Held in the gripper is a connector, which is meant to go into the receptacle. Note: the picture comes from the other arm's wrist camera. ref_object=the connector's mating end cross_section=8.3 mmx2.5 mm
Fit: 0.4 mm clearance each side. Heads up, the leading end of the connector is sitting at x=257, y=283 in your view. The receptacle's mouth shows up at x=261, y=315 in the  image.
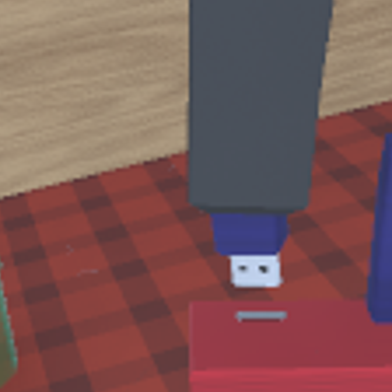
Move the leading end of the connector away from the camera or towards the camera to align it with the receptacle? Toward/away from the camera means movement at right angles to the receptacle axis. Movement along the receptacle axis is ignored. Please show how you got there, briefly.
Leading end at x=257, y=283, receptacle at x=261, y=315
Gap along the axis ≈ 7.2 mm
Pushed straight in, it lands at x=256, y=321
Its miss has a component of 5.6 px towards the camera
Scale that way ≈ 2.8 px/mm
Offset = 5.6 / 2.8 = 2.0 mm
Answer: Away
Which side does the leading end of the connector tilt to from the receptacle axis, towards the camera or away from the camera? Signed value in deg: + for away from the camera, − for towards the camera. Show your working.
Leading end at x=257, y=283
10 mm back along its center line: x=250, y=228
If it were straight, that would be at x=258, y=228
The difference has a component of 0.0 px away from the camera
At about 2.53 px/mm, that's 0.0 / 2.53 = 0.0 mm
Its tail end leans asin(0.0 / 10) = 0° that way
Answer: 0
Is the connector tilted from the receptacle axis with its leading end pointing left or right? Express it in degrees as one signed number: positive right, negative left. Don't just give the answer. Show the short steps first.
Leading end at x=257, y=283
10 mm back along its center line: x=250, y=228
If it were straight, that would be at x=258, y=228
The difference has a component of 7.8 px left
At about 6.14 px/mm, that's 7.8 / 6.14 = 1.3 mm
Its tail end leans asin(1.3 / 10) = 7° that way, so its leading end points right
Answer: 7
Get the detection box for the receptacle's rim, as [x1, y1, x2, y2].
[235, 310, 286, 320]
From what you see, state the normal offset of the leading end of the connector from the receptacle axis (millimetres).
2.2
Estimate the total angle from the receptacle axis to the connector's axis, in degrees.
7
